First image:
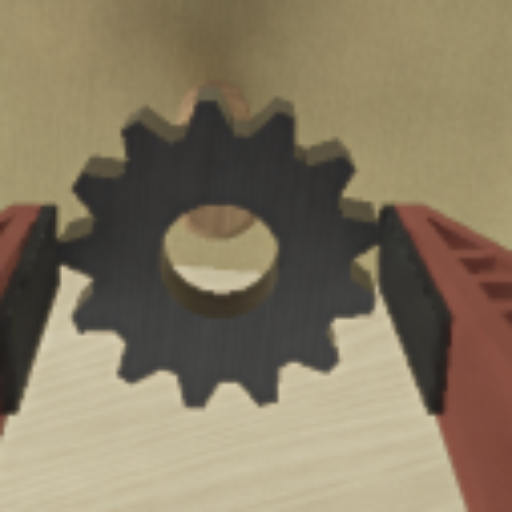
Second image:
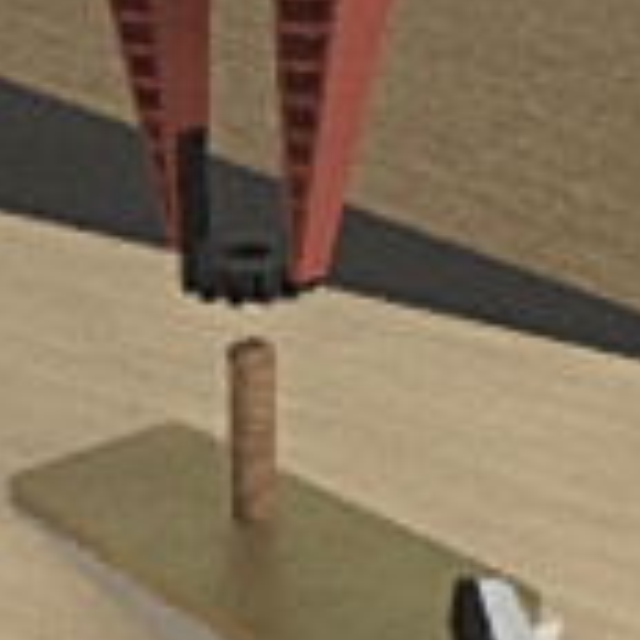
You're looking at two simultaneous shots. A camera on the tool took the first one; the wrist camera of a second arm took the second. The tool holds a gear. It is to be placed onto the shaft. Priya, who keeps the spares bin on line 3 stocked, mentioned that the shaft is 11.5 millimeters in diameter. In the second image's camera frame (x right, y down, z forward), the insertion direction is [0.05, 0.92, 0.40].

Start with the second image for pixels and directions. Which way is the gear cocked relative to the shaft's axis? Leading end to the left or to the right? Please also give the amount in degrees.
1° left

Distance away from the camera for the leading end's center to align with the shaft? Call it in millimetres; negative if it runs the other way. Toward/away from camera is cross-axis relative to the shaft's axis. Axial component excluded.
-0.2
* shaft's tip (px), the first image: (217, 198)
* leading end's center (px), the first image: (221, 238)
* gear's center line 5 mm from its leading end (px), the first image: (220, 253)
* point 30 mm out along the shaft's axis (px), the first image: (221, 288)
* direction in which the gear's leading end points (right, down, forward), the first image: [0.04, -0.27, 0.96]
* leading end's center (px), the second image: (248, 283)
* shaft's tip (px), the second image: (250, 343)
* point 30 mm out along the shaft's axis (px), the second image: (247, 223)
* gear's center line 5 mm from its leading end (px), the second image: (248, 263)
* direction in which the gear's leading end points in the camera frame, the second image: [0.03, 0.90, 0.44]
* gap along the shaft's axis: 15.2 mm
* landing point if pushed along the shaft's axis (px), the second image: (250, 343)
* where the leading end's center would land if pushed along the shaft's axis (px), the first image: (219, 198)
